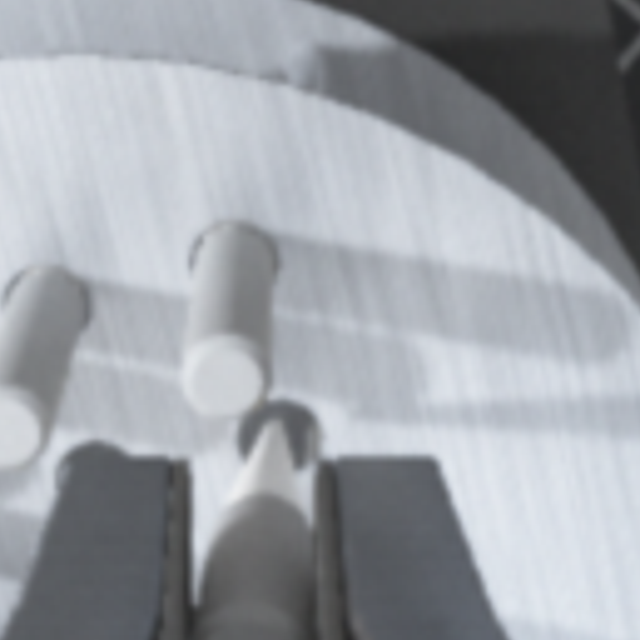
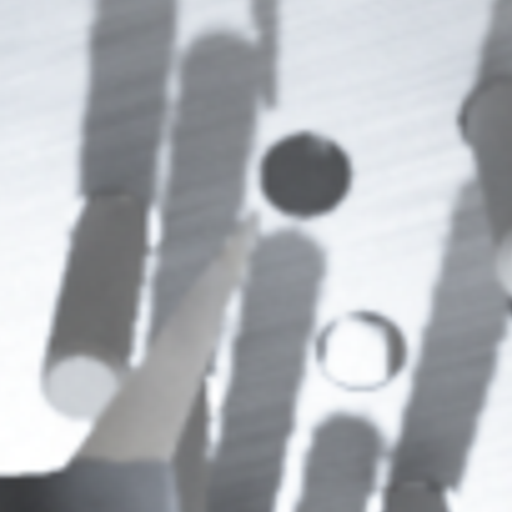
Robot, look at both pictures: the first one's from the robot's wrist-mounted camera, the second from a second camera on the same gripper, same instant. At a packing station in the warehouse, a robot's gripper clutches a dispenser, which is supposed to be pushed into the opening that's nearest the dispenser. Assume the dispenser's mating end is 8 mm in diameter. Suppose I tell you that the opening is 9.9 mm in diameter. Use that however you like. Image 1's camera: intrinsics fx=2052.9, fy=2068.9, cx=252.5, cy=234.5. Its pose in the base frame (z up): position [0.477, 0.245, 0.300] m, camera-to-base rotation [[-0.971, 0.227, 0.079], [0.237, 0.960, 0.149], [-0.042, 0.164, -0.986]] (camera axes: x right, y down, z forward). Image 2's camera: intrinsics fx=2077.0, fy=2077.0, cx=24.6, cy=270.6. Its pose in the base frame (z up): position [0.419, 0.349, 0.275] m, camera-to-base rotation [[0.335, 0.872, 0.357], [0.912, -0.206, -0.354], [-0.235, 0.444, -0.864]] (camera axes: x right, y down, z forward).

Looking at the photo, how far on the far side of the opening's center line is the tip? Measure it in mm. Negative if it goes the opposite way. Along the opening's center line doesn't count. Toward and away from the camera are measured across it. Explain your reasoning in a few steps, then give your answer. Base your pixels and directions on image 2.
Image 2: tip at (256, 214), opening at (305, 176)
Image 1: tip at (274, 426), opening at (280, 439)
Let g be the gap along the axis, d the offset away from image 2's camera, and s the offset to the right in image 2
s ≈ -4.9 mm
In image 2 it looks 3.7 mm out along the axis: 0.37 g + 0.93 d + 0.03 s = 3.7
In image 1 it looks -1.4 mm out along the axis: 0.38 g - 0.06 d + 0.92 s = -1.4
Solving: g = 8.3 mm, d = 0.8 mm
Final answer: 0.8
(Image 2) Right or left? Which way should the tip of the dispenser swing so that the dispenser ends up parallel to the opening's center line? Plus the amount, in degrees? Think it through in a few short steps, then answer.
Tip at (256, 214)
30 mm back along its center line: (180, 353)
If it were straight, that would be at (252, 348)
The difference has a component of 72.9 px left
At about 11.43 px/mm, that's 72.9 / 11.43 = 6.4 mm
Its tail end leans asin(6.4 / 30) = 12° that way, so its tip points right
Final answer: left, 12 deg
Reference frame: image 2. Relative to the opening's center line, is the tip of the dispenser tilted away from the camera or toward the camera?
toward
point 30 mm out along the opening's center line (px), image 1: (280, 558)
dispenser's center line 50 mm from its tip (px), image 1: (263, 529)
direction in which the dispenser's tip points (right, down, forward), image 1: [0.03, -0.08, 1.00]
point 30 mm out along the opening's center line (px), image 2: (308, 299)
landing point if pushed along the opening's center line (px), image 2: (257, 184)
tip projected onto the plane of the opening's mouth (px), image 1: (274, 398)
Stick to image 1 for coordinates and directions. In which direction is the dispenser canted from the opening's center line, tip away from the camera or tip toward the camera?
away
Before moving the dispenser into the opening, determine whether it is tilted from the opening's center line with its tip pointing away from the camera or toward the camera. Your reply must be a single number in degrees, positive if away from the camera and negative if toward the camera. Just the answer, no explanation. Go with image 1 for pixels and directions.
12
